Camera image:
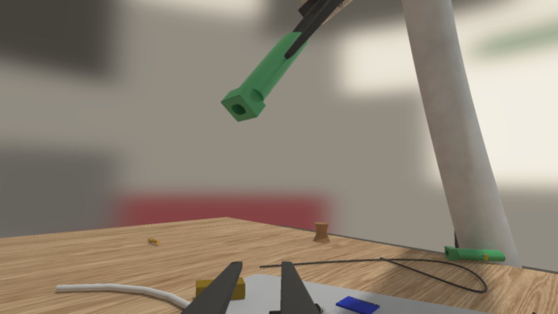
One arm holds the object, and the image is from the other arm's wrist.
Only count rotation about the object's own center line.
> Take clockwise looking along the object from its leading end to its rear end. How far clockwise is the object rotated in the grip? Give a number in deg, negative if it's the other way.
11
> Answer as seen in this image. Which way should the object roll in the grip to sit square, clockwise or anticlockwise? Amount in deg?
anticlockwise, 11°
